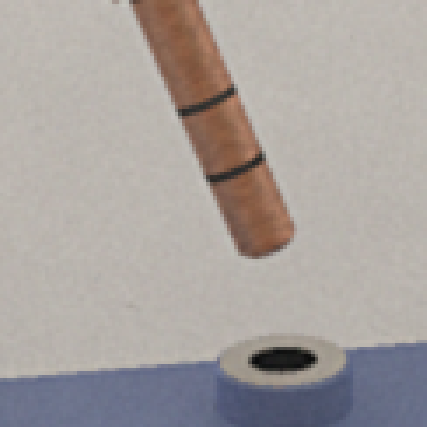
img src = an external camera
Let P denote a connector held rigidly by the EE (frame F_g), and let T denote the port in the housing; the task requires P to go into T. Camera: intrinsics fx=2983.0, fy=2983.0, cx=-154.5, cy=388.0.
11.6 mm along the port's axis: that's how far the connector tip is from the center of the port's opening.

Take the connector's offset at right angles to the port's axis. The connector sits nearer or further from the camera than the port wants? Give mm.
Further, 1.9 mm.
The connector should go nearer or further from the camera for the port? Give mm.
Nearer, 1.9 mm.
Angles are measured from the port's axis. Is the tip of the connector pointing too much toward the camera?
Yes
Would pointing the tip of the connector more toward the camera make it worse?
Yes
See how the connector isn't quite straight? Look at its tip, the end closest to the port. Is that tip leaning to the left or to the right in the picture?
Right
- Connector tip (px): [270, 249]
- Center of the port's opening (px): [283, 359]
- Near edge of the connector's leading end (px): [270, 255]
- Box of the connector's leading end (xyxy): [250, 239, 291, 259]
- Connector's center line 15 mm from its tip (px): [213, 116]
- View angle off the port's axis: 66.1°
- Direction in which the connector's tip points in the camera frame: [0.42, 0.88, 0.22]
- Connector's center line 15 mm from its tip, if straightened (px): [266, 109]
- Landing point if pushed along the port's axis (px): [274, 352]
